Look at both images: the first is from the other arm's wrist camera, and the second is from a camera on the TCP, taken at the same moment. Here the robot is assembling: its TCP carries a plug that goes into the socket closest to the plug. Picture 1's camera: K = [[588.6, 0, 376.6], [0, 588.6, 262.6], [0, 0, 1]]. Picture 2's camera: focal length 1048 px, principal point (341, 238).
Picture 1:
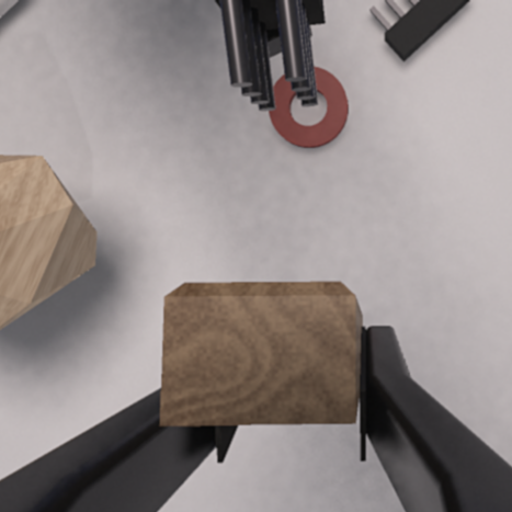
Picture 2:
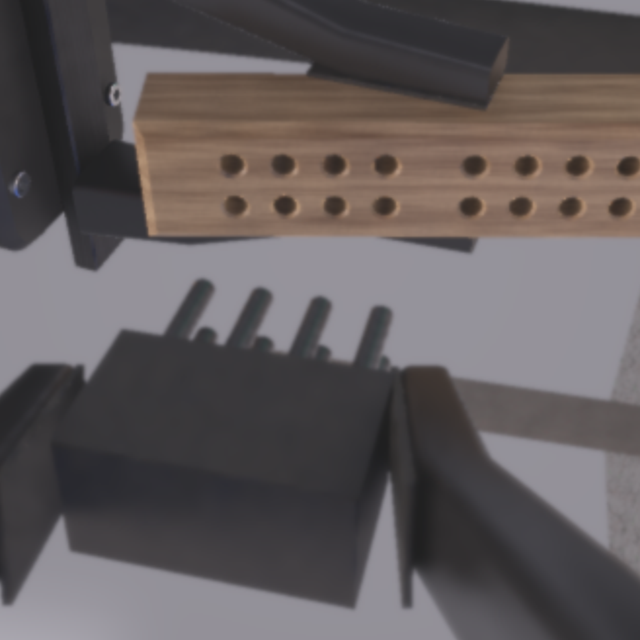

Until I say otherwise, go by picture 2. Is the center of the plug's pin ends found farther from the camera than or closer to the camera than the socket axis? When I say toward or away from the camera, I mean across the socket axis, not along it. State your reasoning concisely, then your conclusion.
Picture 2: leading end at (291, 325), socket at (309, 187)
Picture 1: leading end at (279, 96), socket at (288, 294)
Let g be the gap along the axis, d the offset away from picture 2's camera, and s the offset to the right in picture 2
s ≈ -1.4 mm
In picture 2 it looks 18.4 mm out along the axis: 0.59 g + 0.81 d + 0.01 s = 18.4
In picture 1 it looks 33.0 mm out along the axis: 1.0 g + 0.01 d - 0.06 s = 33.0
Solving: g = 32.9 mm, d = -1.3 mm
So: closer
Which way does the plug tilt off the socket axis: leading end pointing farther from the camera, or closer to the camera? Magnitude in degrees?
farther, 5°
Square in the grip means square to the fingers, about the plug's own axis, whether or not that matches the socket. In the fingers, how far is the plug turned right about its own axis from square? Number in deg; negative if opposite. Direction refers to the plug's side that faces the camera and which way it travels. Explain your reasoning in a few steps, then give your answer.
Across its leading end, its midline runs from (197, 310) to (389, 340)
Square in the fingers, that would run from (197, 311) to (389, 339)
So it's rolled about 1° right
So: 1
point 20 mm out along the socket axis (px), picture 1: (289, 174)
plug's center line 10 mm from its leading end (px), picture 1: (272, 34)
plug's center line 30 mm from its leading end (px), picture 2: (219, 490)
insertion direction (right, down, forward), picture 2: [0.01, -0.63, 0.78]
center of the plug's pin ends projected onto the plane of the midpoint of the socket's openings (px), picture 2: (301, 179)
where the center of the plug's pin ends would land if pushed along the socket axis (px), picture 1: (277, 293)
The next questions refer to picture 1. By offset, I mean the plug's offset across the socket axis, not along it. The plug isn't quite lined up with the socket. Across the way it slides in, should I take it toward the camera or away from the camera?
away
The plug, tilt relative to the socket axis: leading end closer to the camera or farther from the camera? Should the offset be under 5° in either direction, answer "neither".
farther
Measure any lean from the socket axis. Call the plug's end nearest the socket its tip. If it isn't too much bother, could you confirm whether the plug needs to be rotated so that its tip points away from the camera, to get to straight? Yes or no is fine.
No
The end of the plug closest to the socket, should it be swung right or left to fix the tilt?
It should be swung left.
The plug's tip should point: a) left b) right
a
